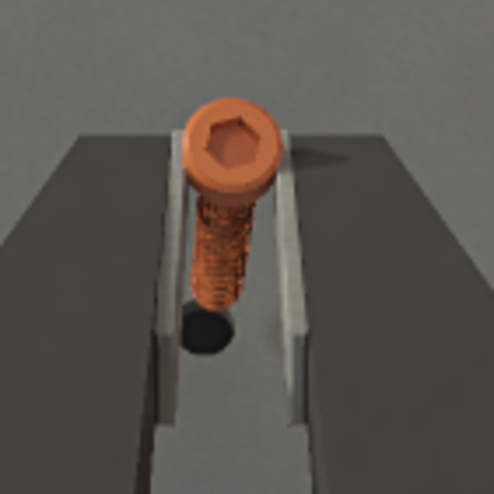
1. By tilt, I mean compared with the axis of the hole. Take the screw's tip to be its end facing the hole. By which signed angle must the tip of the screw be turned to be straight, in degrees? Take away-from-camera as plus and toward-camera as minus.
-4°

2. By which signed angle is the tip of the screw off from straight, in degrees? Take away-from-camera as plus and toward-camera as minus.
+4°

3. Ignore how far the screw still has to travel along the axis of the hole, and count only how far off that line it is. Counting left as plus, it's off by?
-1 mm

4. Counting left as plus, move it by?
1 mm
